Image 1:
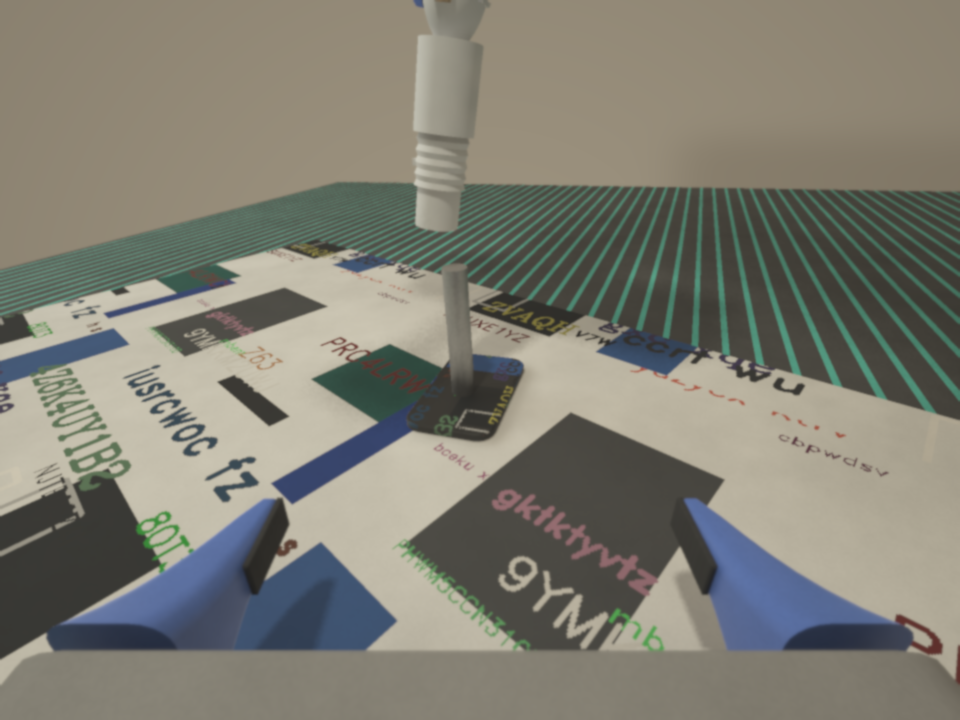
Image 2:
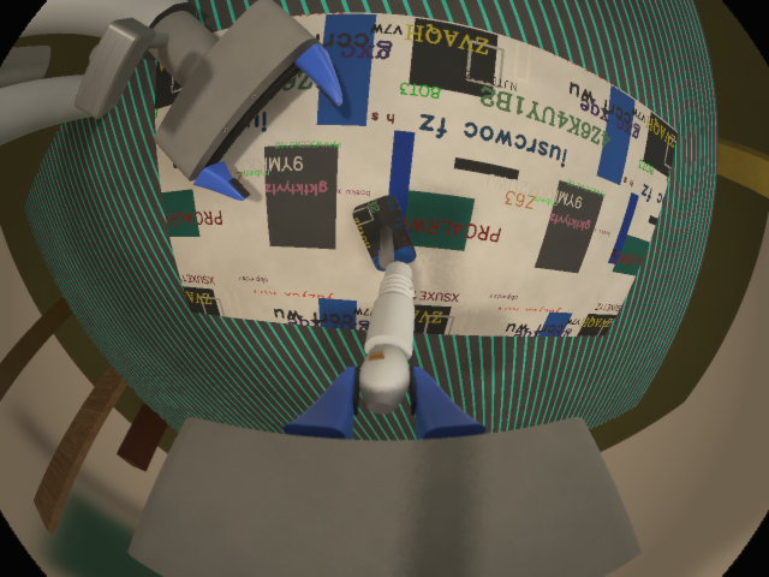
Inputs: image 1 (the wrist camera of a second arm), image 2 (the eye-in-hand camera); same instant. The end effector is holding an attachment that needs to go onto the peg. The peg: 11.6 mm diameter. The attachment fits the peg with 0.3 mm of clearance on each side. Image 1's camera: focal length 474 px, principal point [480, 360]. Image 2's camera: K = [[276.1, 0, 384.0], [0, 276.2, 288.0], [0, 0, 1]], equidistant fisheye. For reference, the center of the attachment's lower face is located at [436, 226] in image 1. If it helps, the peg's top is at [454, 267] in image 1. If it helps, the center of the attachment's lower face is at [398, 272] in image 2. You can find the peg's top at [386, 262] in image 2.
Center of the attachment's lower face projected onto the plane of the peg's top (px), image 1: [439, 265]
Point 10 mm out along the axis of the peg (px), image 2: [386, 268]
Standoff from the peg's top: 17.4 mm
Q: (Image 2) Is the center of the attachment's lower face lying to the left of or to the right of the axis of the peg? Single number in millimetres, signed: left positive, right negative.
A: -8.1
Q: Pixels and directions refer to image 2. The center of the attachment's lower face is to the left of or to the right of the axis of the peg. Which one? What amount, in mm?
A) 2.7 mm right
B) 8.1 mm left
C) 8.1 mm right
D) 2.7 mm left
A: C
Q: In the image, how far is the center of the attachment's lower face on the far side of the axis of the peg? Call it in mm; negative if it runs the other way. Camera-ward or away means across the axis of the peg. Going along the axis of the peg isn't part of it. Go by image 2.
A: -0.1
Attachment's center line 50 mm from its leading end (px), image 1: [446, 96]
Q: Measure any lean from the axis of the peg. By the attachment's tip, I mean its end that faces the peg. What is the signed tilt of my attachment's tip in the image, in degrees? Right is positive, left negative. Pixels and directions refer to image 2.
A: 7°
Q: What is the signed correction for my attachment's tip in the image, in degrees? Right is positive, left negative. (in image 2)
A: -7°
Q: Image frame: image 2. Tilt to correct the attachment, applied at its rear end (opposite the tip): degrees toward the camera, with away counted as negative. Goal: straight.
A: 7°
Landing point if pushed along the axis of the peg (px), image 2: [397, 261]
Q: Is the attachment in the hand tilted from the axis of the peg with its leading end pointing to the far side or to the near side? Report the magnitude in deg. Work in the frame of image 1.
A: Near side, 1°
